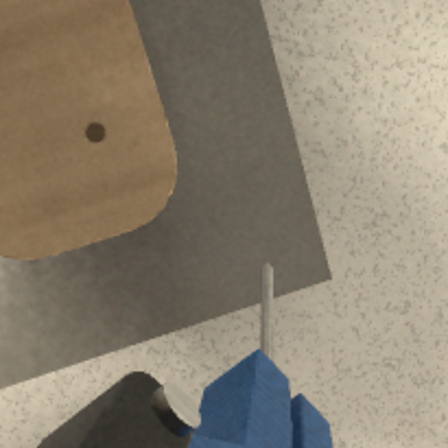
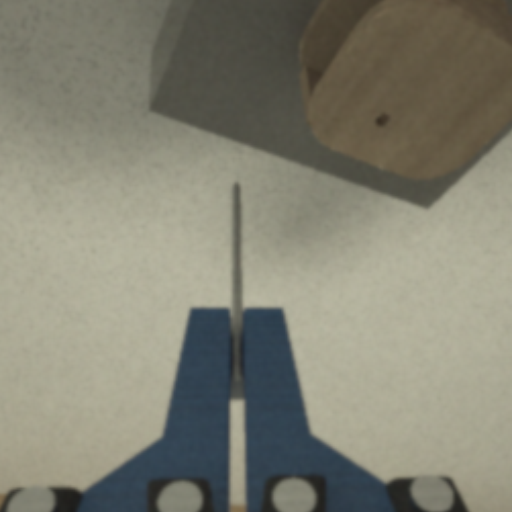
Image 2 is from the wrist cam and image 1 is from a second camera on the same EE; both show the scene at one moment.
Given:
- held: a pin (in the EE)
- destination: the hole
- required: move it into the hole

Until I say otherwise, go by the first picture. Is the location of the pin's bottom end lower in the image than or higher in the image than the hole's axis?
lower
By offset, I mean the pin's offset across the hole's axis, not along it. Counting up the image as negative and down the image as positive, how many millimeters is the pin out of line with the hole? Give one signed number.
+21 mm
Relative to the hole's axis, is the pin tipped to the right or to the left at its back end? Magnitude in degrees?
left, 11 degrees
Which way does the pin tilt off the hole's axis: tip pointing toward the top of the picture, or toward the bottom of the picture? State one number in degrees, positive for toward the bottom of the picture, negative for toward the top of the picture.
-13
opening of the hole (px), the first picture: (95, 133)
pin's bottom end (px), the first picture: (267, 263)
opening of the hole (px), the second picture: (382, 120)
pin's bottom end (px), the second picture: (236, 181)
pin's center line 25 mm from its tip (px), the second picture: (236, 247)
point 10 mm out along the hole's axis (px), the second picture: (391, 151)
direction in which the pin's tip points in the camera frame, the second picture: [-0.06, -0.67, 0.74]
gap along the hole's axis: 11 mm
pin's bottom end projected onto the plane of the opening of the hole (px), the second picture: (234, 145)
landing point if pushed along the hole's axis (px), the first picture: (255, 253)
